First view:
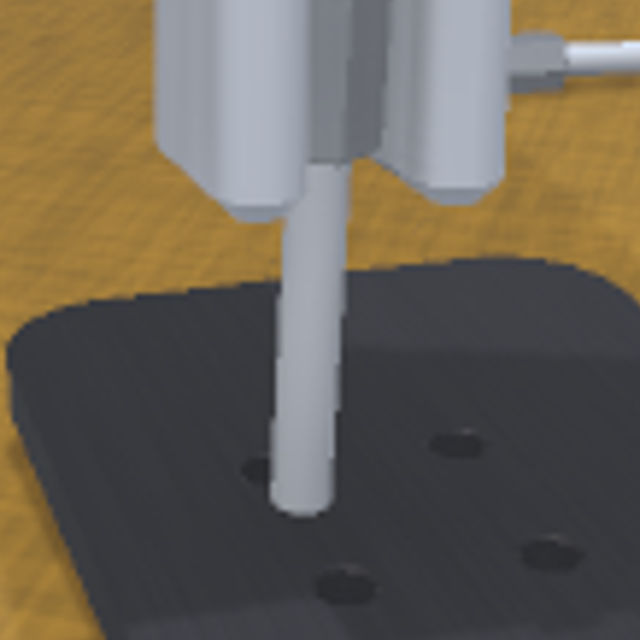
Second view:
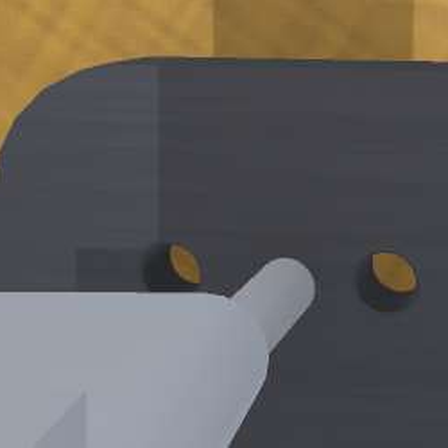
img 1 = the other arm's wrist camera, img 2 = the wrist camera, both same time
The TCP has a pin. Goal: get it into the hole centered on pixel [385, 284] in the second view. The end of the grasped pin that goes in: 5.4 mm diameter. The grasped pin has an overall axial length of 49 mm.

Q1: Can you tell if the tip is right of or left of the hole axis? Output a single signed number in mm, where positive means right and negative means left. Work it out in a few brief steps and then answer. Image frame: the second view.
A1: Tip at (285,287), hole at (385,284)
Gap along the axis ≈ 1.8 mm
Pushed straight in, it lands at (292,280)
Its miss has a component of 92.8 px left
Scale that way ≈ 10.66 px/mm
Offset = 92.8 / 10.66 = 8.7 mm
Answer: -8.7
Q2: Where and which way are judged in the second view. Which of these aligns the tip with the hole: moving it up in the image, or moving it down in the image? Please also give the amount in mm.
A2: 0.0 mm
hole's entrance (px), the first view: (270,468)
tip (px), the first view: (300,498)
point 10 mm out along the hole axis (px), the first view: (272,374)
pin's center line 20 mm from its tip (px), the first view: (311,296)
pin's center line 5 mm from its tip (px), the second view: (265,308)
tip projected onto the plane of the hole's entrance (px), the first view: (300,515)
